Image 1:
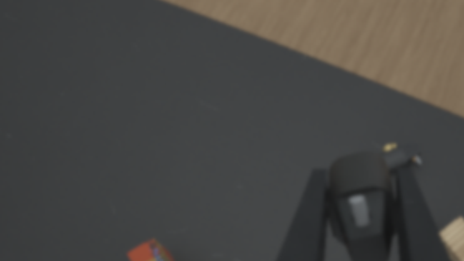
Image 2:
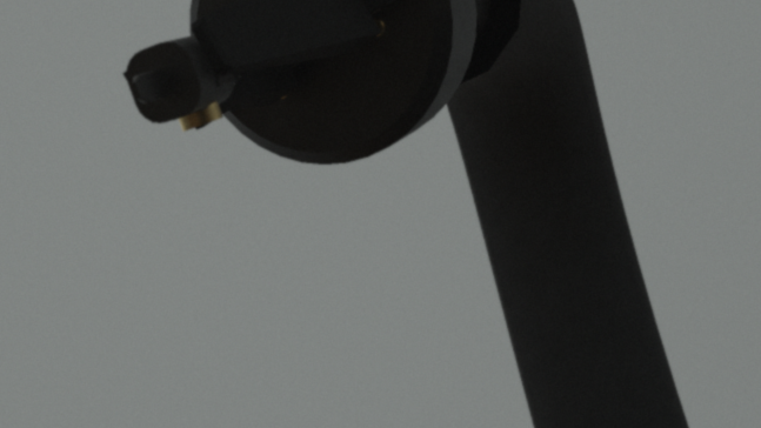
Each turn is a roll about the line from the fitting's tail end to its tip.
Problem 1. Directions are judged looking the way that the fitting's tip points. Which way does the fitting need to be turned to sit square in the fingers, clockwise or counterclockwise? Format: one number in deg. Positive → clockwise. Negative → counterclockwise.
13
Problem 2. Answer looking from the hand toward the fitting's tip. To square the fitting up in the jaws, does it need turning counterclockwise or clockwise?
clockwise
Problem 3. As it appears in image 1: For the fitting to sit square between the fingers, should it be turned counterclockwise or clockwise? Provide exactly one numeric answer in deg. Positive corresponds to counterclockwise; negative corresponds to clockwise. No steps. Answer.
-13
